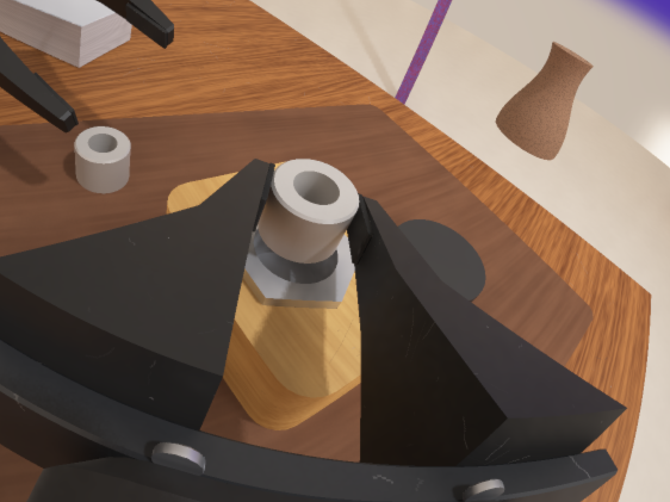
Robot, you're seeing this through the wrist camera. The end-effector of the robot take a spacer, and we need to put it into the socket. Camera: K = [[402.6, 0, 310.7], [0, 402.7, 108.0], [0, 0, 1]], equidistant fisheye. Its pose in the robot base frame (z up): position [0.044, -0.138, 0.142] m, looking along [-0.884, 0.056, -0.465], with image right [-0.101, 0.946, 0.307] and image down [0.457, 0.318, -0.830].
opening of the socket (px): (296, 247)
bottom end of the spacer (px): (298, 229)
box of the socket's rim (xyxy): [253, 216, 338, 283]
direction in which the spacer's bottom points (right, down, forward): [-0.29, 0.82, 0.49]
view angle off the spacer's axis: 43.9°

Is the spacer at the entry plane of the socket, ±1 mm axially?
no
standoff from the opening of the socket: 5.2 mm
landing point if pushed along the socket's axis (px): (294, 239)

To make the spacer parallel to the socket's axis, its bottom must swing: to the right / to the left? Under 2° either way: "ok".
ok

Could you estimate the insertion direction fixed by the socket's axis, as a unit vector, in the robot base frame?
[0.00, 0.00, -1.00]

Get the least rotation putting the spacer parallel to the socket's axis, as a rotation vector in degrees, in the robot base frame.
[-1, -2, 0]

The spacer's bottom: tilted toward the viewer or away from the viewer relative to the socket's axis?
away

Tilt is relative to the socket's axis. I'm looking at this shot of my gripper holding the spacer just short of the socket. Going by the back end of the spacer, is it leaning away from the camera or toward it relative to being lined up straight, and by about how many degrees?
Toward the camera, 1.8°

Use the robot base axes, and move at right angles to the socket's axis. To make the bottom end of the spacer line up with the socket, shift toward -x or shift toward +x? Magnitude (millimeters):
3.4 mm +x

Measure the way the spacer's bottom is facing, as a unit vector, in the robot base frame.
[-0.03, 0.02, -1.00]

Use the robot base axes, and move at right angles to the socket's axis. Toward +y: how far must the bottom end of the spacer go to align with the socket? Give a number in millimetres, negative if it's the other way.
1.3

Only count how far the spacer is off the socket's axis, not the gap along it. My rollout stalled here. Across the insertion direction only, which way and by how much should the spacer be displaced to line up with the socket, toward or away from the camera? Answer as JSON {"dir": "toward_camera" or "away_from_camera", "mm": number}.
{"dir": "toward_camera", "mm": 3.2}
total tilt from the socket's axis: 2.0°
